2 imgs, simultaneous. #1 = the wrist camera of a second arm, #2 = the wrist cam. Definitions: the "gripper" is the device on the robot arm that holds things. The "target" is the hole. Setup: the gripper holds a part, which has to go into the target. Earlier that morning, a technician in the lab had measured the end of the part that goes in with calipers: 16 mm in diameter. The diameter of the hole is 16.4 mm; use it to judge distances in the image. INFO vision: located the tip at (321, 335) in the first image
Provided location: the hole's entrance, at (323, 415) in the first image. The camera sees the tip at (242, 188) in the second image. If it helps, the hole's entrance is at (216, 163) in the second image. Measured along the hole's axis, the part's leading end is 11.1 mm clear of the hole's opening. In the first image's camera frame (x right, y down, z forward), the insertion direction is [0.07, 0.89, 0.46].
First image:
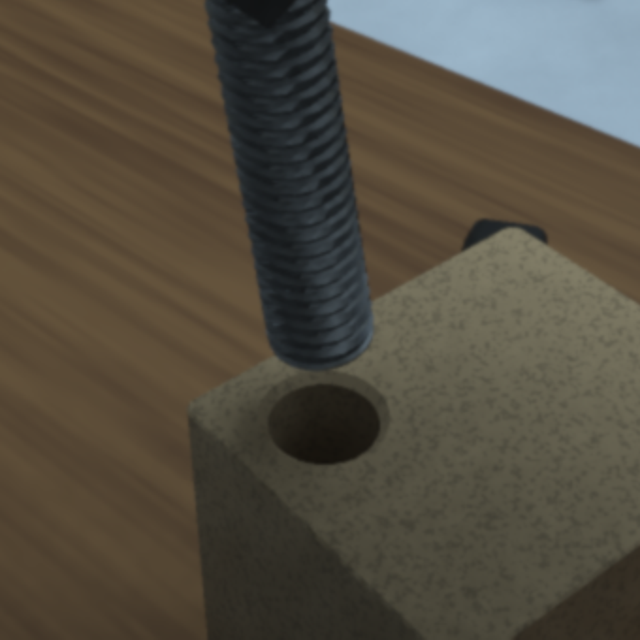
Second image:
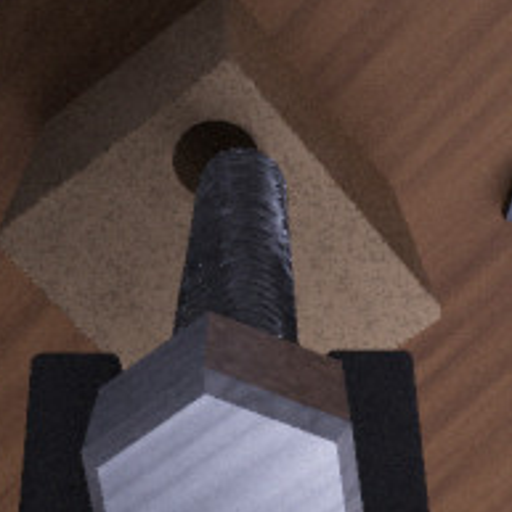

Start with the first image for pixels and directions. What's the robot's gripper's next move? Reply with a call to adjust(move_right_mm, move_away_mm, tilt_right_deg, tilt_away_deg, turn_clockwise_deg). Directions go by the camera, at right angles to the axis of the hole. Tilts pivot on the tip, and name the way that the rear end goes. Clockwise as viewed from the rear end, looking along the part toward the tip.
adjust(-0.1, -4.6, 5, 2, 0)

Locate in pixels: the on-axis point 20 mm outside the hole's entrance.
(319, 307)

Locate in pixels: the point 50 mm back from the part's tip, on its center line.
(274, 47)

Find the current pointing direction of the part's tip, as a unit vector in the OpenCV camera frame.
[0.17, 0.86, 0.48]

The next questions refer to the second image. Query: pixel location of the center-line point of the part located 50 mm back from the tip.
(236, 311)

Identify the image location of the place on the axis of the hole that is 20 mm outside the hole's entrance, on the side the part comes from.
(216, 209)

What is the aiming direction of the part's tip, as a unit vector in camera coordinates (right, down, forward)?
[0.05, -0.25, 0.97]

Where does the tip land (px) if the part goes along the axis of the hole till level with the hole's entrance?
(240, 163)

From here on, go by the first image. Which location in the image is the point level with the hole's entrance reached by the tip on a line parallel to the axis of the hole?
(323, 393)
